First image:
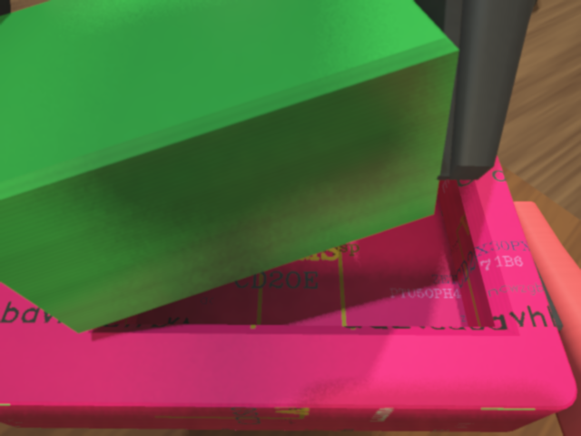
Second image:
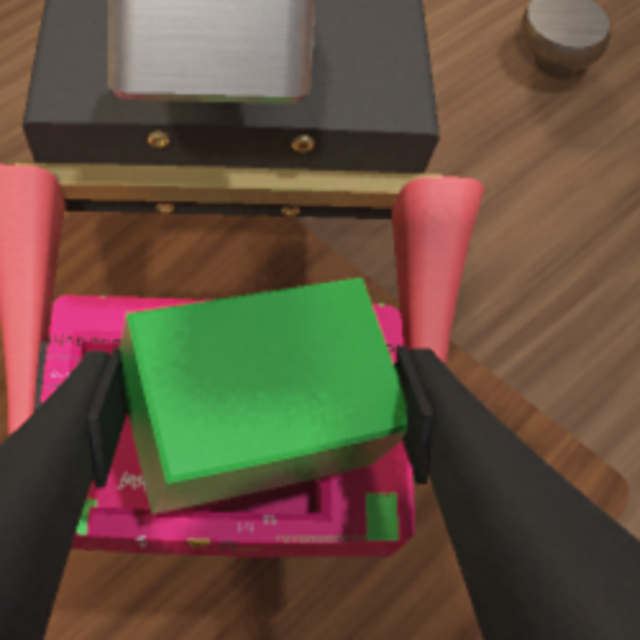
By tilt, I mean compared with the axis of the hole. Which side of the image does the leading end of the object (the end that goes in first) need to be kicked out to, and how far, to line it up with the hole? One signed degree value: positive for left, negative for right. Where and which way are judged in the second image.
-10°
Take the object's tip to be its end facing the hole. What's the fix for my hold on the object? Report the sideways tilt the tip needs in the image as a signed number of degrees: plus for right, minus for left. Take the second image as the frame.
10°
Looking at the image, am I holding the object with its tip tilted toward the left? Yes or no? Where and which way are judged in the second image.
Yes
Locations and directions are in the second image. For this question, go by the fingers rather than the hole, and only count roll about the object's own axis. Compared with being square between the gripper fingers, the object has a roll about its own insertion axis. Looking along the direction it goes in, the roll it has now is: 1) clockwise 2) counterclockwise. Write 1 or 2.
2
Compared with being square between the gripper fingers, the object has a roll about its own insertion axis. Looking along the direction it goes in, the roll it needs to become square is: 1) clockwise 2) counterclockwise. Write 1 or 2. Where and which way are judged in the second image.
1
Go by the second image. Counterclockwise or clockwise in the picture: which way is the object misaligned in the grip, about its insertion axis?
counterclockwise
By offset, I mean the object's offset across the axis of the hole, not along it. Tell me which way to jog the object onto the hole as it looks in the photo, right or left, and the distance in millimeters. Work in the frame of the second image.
Left, 10.2 millimeters
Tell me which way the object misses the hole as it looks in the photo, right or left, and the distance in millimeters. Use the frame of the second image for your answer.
Right, 10.2 millimeters
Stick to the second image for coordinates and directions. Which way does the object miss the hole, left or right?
right
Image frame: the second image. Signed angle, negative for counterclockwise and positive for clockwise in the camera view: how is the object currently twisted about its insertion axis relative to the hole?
-16°
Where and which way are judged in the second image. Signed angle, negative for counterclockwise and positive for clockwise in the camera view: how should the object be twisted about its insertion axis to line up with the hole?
16°
